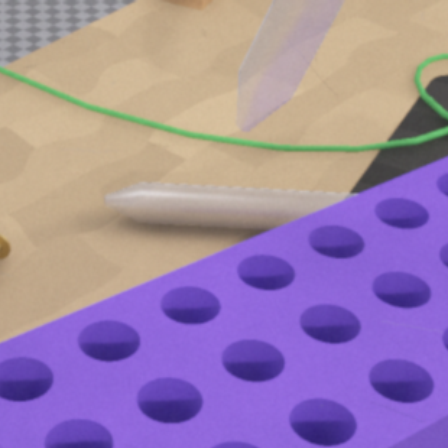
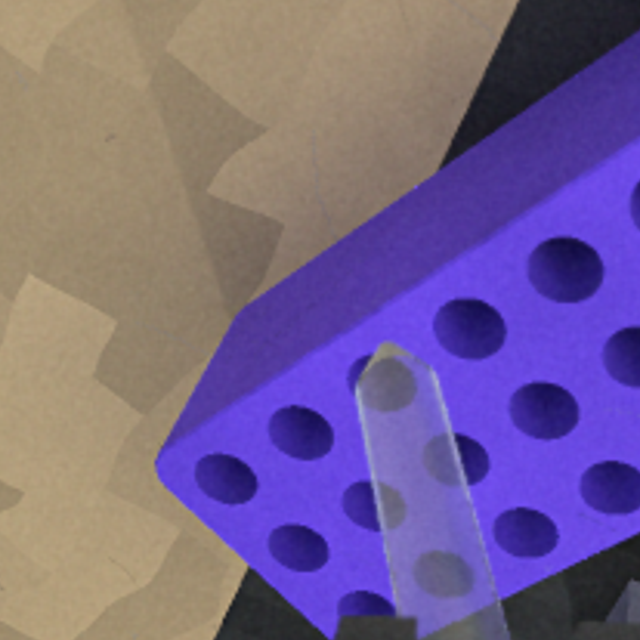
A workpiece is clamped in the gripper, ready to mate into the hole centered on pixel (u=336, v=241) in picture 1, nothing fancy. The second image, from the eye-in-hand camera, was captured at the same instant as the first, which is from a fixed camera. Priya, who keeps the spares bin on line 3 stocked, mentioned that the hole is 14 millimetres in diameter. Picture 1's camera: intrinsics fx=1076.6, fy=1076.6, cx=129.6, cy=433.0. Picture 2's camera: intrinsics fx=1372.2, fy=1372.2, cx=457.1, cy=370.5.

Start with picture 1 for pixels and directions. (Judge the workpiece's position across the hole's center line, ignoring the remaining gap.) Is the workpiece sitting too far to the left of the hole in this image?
Yes

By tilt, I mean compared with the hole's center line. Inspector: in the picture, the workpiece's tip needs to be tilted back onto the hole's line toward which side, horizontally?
Right
